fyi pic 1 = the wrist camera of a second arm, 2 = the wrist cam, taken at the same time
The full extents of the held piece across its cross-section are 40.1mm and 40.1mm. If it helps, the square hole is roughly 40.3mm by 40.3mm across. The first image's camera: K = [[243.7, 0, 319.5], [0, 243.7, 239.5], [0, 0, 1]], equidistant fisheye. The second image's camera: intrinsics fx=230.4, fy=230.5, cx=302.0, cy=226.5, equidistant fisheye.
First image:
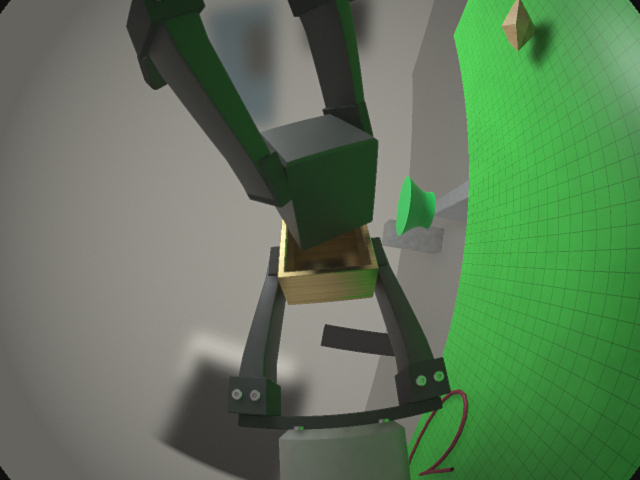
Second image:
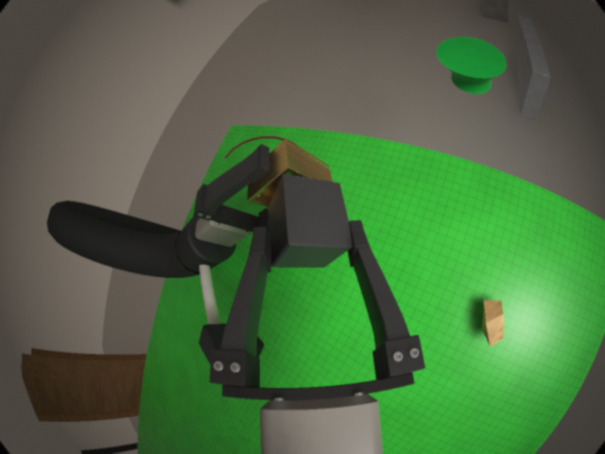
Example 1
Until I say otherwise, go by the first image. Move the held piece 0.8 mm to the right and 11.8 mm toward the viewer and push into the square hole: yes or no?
No. Turn the held piece 24° clockwise, as seen from its tail end. Then make that move, and push it straight in.
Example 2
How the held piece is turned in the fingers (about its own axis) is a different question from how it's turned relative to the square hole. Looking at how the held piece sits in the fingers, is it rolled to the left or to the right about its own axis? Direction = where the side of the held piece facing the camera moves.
left
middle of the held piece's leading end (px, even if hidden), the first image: (321,214)
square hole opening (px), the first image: (324,236)
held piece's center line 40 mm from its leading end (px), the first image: (314,148)
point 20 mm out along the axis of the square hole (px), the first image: (321,207)
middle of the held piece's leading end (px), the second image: (301,194)
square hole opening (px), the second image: (291,196)
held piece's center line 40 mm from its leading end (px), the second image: (308,246)
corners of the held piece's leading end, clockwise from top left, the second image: (284,174), (337,182), (315,210), (269,205)
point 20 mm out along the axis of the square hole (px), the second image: (293,220)
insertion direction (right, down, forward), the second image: [-0.11, -0.89, 0.45]
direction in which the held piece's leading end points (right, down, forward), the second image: [-0.11, -0.89, 0.45]
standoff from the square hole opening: 5.0 mm
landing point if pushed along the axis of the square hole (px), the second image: (301,188)
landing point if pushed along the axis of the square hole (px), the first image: (321,221)
